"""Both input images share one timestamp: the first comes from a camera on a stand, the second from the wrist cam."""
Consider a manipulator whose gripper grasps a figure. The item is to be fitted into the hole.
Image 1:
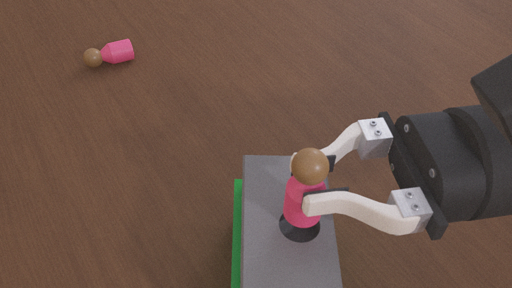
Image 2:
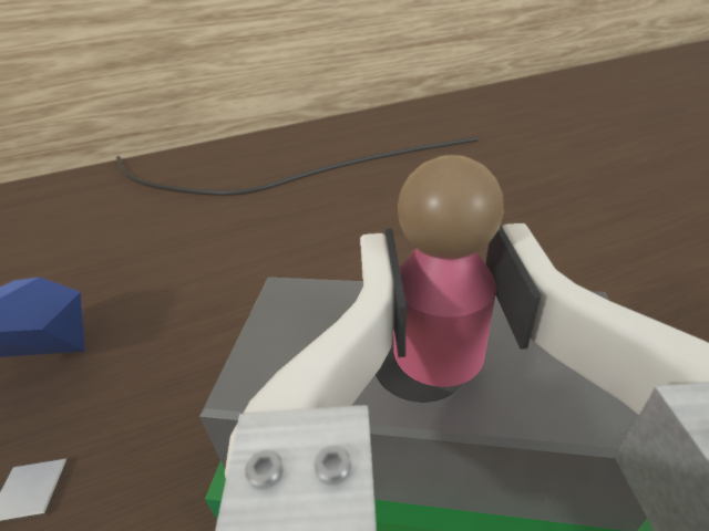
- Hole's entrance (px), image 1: (299, 224)
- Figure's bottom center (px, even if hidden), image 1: (301, 212)
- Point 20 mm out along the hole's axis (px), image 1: (303, 205)
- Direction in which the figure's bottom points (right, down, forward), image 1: [-0.04, 0.69, 0.73]
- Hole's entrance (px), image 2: (419, 362)
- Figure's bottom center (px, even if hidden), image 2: (438, 351)
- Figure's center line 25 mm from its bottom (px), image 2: (444, 275)
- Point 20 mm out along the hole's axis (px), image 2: (421, 308)
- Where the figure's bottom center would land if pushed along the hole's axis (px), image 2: (437, 367)
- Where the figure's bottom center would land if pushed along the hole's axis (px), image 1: (300, 218)
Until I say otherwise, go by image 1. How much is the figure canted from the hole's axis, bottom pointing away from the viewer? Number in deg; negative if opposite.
0
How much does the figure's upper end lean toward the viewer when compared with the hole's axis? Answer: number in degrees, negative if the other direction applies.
0
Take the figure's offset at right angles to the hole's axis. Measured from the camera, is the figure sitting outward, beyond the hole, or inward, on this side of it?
Outward
